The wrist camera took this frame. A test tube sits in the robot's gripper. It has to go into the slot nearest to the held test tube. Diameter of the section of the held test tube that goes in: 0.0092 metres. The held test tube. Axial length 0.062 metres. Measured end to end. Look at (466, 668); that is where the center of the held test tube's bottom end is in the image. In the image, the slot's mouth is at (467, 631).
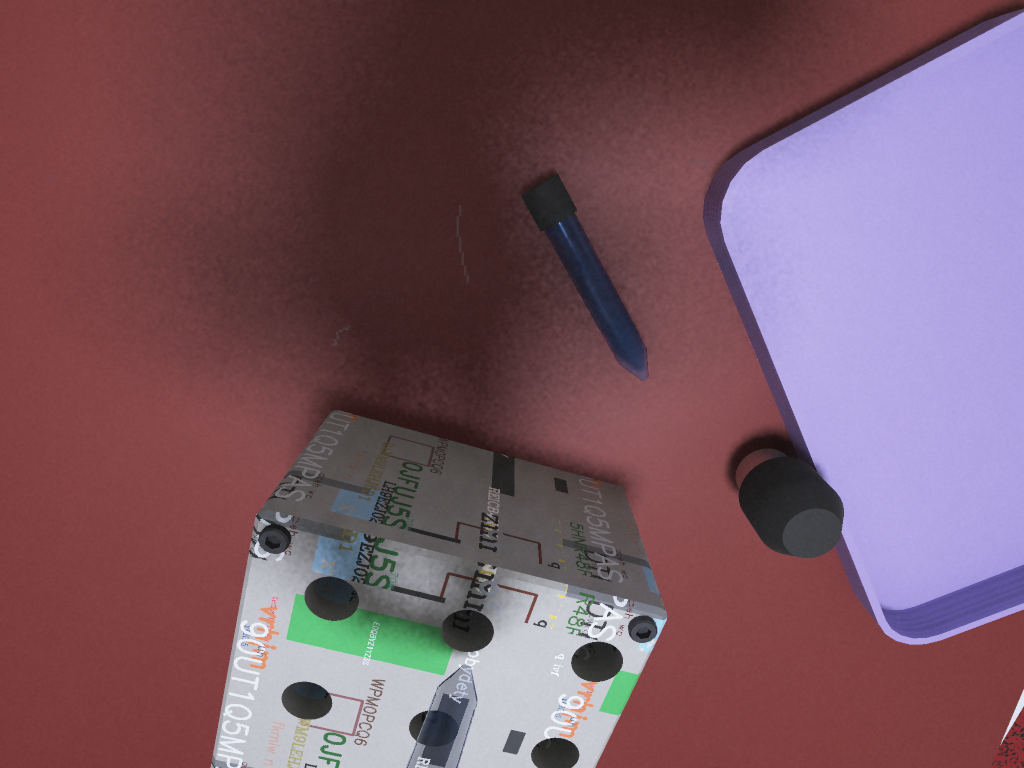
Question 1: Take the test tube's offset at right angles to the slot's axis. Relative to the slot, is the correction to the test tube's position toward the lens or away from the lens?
Toward the lens
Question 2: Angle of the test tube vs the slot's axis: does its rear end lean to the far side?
no
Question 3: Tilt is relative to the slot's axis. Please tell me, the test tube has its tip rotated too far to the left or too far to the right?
Too far to the right.
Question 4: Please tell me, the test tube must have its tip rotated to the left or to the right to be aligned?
To the left.
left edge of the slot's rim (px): (440, 629)
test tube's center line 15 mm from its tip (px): (447, 723)
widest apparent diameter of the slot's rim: 53 px
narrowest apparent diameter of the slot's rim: 42 px
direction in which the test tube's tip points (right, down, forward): [0.18, -0.30, 0.94]
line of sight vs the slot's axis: 43°
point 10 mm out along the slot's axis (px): (464, 664)
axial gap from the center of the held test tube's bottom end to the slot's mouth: 0.75 cm
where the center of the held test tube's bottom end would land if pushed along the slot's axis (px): (468, 643)
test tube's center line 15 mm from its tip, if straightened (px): (461, 727)
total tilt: 11°
